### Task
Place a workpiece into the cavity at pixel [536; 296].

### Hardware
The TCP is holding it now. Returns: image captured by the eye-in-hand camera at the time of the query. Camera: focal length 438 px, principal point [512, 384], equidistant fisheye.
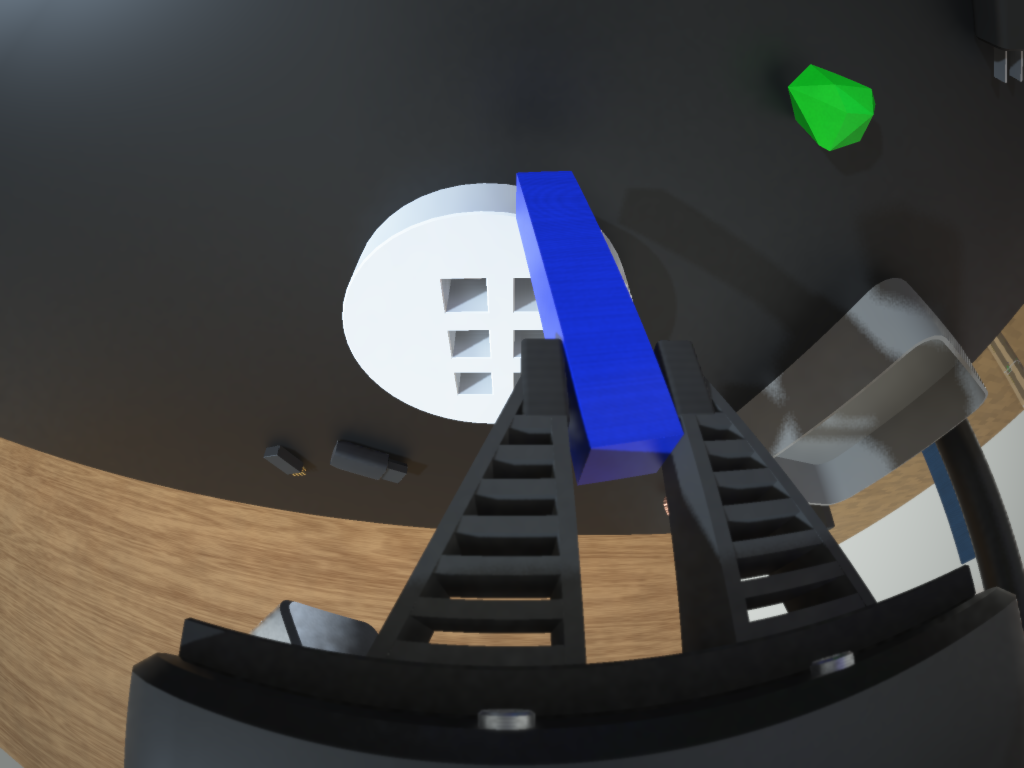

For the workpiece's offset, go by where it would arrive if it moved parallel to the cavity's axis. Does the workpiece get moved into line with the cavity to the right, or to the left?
left

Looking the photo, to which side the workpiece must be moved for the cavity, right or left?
Left

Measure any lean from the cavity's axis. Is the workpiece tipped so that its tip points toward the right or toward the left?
Its tip points toward the left.

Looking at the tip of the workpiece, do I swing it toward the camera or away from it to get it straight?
Away

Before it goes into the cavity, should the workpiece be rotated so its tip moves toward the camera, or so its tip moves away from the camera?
It should be rotated so its tip moves away from the camera.

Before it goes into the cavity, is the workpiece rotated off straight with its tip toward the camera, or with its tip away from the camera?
It's rotated with its tip toward the camera.

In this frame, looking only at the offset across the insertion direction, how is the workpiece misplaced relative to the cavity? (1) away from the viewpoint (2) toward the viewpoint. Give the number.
2

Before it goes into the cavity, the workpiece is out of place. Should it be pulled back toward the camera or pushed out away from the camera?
Pushed out
